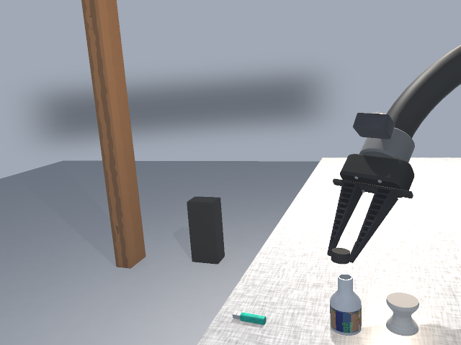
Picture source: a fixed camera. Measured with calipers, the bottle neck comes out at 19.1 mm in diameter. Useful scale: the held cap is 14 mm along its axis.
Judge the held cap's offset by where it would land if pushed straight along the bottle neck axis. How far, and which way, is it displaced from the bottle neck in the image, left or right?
6 mm left
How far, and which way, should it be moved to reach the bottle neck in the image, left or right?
6 mm right
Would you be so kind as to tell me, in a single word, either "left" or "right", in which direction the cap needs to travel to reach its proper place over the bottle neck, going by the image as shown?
right
